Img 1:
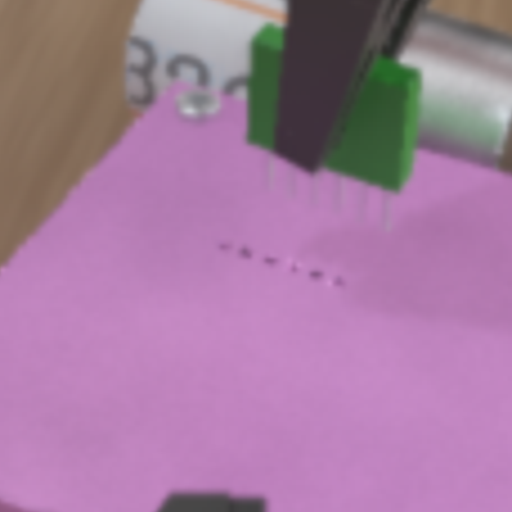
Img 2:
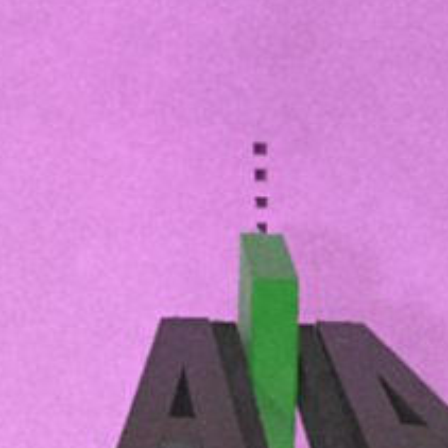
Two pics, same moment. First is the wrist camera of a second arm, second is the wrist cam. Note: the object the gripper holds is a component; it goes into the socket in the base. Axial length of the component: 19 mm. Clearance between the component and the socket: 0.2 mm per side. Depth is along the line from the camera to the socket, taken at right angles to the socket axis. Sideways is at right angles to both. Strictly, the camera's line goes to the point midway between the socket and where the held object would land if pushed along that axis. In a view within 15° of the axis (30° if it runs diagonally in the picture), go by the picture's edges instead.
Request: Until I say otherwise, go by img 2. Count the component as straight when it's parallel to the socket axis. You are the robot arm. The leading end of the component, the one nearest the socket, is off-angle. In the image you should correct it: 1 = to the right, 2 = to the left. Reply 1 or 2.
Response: 2
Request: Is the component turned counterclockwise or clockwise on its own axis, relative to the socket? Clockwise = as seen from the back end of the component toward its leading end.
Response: clockwise
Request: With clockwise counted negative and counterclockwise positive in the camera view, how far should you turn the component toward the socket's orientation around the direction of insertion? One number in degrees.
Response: +3°
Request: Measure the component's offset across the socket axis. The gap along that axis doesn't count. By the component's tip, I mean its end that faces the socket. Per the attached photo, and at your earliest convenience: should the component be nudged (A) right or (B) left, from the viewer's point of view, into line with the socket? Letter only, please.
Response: A
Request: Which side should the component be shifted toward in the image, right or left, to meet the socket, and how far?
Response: Right, 4 mm
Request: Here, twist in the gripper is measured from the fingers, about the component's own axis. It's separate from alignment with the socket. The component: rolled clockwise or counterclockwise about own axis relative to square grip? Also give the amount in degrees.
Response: 0°
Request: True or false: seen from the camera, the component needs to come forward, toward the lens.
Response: True
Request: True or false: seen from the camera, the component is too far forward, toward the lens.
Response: False
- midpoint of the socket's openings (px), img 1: [281, 263]
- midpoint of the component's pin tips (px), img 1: [325, 208]
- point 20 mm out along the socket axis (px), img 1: [293, 97]
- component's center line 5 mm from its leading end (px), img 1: [327, 167]
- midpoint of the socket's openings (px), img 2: [261, 215]
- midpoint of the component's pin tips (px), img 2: [252, 303]
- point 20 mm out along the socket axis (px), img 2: [300, 281]
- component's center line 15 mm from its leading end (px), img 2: [268, 367]
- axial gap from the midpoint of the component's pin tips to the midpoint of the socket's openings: 10 mm
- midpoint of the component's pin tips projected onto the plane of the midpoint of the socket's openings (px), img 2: [236, 269]
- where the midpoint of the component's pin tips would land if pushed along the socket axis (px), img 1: [318, 290]
